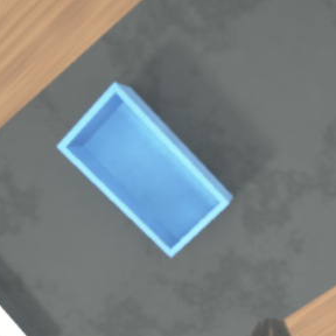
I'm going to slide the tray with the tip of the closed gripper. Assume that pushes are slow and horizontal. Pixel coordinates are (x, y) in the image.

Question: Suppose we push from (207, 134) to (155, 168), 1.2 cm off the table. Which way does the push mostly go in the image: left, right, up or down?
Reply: left

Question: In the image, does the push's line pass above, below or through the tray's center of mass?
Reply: Through it

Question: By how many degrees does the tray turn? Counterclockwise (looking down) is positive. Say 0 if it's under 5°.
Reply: 0
